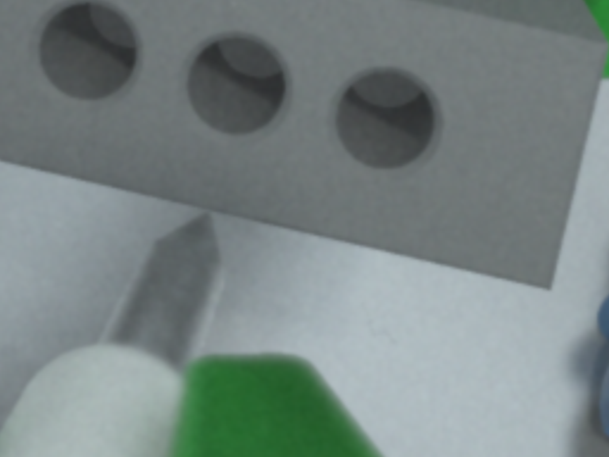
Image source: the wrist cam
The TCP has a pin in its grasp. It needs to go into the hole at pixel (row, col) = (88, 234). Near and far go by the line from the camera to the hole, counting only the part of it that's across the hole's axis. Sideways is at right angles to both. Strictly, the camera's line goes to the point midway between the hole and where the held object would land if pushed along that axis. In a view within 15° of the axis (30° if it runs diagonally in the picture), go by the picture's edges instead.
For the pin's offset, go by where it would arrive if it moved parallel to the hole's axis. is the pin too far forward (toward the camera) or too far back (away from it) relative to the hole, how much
too far back, 4.5 mm

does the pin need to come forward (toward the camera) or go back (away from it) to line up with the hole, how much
forward, 4.5 mm
